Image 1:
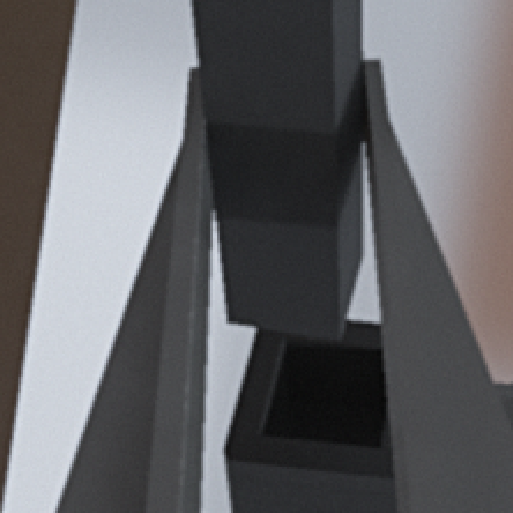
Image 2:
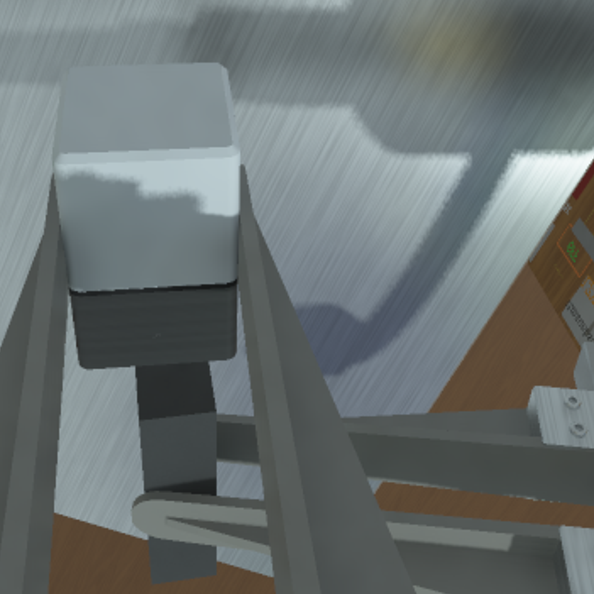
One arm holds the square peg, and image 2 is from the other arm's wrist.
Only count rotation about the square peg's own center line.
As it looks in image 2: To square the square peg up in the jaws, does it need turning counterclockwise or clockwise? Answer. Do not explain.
Clockwise
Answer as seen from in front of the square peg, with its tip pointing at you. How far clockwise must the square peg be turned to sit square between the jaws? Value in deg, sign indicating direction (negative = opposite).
15
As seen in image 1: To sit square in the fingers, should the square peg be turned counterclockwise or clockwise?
Counterclockwise
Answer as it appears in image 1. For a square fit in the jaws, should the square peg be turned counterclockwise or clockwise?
Counterclockwise
